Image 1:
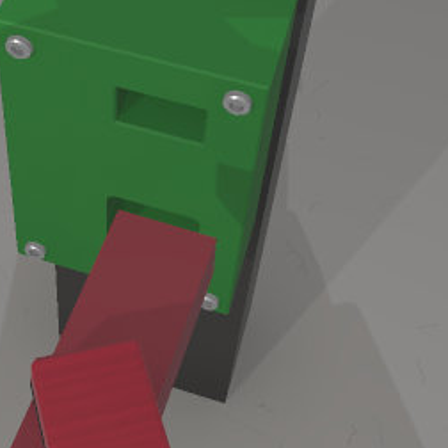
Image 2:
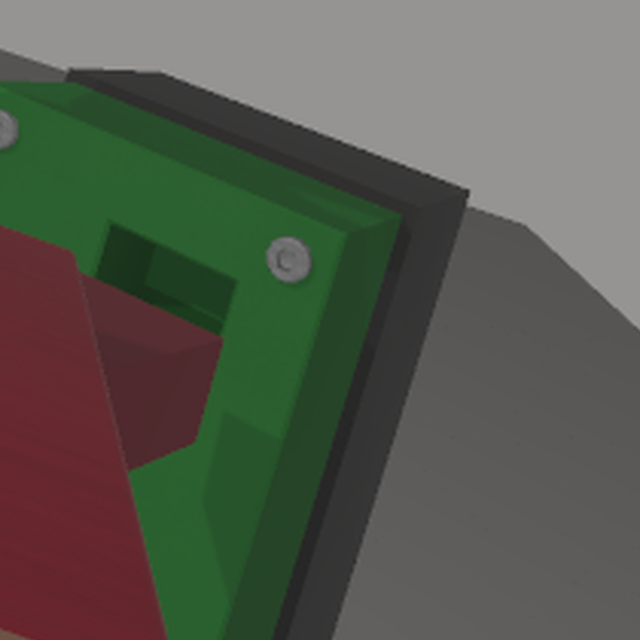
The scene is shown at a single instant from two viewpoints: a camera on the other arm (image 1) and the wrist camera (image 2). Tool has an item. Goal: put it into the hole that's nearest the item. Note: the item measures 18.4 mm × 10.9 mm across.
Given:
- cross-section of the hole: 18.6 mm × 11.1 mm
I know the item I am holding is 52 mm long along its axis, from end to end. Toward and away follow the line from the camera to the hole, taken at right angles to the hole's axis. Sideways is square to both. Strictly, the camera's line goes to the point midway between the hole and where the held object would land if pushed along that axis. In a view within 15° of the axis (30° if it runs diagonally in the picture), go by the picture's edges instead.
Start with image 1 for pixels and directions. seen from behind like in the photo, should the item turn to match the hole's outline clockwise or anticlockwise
clockwise
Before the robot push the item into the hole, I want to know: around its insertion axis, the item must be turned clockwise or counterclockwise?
Clockwise
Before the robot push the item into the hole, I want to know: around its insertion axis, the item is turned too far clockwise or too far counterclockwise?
Too far counterclockwise
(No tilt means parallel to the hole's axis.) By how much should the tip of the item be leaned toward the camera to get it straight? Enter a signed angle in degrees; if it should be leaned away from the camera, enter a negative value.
2.1°
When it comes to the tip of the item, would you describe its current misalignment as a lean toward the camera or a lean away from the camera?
Away
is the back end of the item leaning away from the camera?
no
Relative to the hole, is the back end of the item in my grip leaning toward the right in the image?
No
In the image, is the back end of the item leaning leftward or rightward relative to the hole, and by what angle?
Leftward, 2.8°
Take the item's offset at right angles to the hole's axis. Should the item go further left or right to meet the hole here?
left
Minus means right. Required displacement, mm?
9.3 mm
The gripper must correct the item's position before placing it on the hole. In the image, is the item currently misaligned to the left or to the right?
To the right
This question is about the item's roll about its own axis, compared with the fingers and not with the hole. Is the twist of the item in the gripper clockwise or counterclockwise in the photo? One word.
counterclockwise
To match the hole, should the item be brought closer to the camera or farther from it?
Farther
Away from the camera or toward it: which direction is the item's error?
Toward the camera.
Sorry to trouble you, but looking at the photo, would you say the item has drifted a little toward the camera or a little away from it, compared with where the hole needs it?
toward
